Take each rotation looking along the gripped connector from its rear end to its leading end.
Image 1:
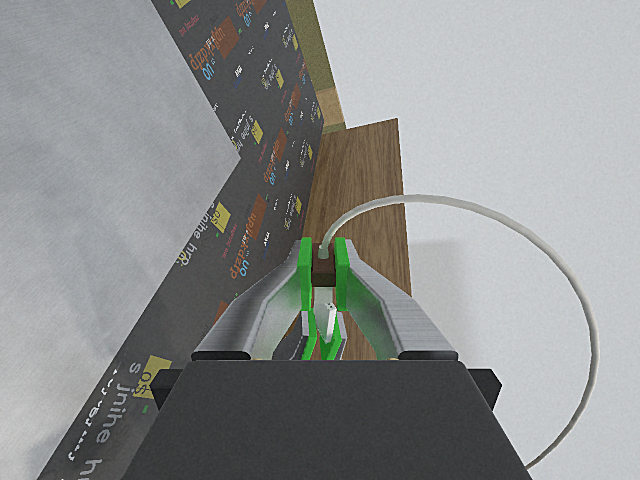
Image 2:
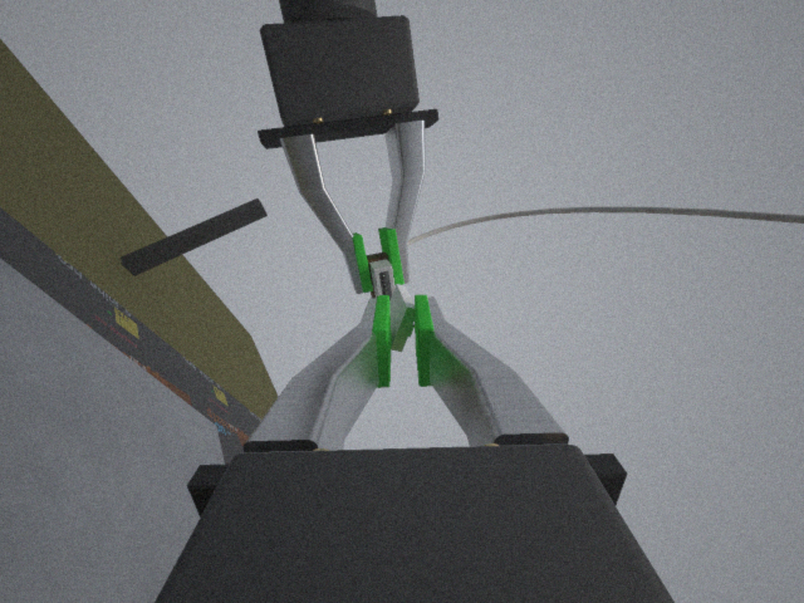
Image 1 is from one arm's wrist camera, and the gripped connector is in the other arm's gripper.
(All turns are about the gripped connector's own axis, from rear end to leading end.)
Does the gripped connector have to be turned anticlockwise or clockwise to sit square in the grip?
anticlockwise

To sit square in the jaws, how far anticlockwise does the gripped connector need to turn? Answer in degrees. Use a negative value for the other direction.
21

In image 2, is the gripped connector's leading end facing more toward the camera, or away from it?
away
